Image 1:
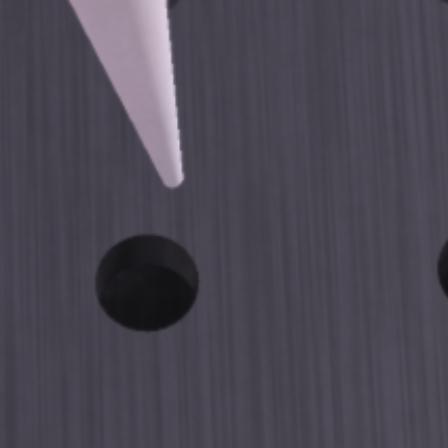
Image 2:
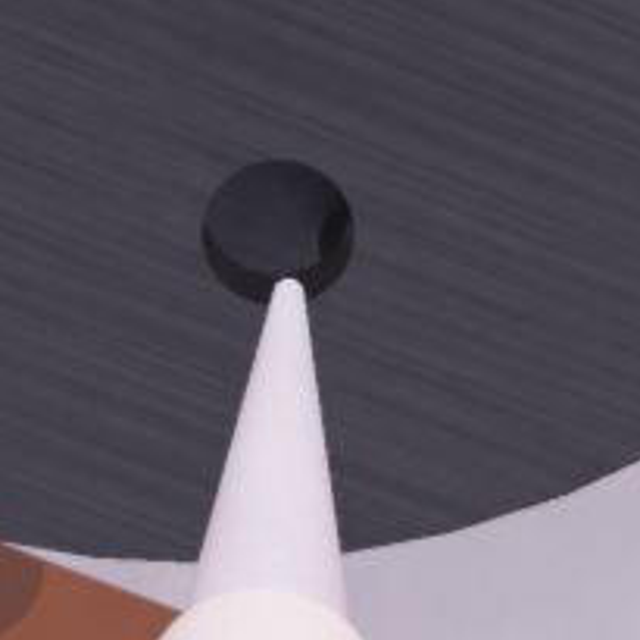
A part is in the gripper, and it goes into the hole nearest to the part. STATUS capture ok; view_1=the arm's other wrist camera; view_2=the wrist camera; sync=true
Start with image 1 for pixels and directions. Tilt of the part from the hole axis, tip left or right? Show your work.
Tip at (172, 178)
20 mm back along its center line: (135, 52)
If it were straight, that would be at (171, 49)
The difference has a component of 35.6 px left
At about 14.69 px/mm, that's 35.6 / 14.69 = 2.4 mm
Its back end leans asin(2.4 / 20) = 7° that way, so its tip points right
=> Right
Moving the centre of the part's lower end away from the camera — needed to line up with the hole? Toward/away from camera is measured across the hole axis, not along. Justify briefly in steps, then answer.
Image 1: tip at (172, 178), hole at (146, 282)
Image 2: tip at (288, 292), hole at (278, 233)
Let g be the gap along the axis, d the offset away from image 1's camera, and s the offset to the right in image 1
s ≈ 2.3 mm
In image 1 it looks 7.8 mm out along the axis: 0.38 g + 0.92 d - 0.02 s = 7.8
In image 2 it looks 3.1 mm out along the axis: 0.29 g - 0.41 d - 0.86 s = 3.1
Solving: g = 18.7 mm, d = 0.8 mm
=> No
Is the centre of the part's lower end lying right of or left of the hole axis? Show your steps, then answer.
Tip at (172, 178), hole at (146, 282)
Gap along the axis ≈ 18.8 mm
Pushed straight in, it lands at (173, 274)
Its miss has a component of 27.1 px right
Scale that way ≈ 11.69 px/mm
Offset = 27.1 / 11.69 = 2.3 mm
=> Right
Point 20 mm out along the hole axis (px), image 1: (142, 180)
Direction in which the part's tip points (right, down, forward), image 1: [0.16, 0.25, 0.96]
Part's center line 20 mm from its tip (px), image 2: (276, 469)
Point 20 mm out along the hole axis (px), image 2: (284, 343)
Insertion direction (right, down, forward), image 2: [0.00, -0.27, 0.96]
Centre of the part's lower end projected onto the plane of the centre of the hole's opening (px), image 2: (282, 193)
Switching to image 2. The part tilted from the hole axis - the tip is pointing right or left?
Right
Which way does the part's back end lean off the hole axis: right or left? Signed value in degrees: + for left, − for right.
3
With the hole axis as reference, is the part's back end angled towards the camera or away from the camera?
Away
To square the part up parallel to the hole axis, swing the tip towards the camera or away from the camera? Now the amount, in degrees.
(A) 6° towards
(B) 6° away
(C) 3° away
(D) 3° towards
B
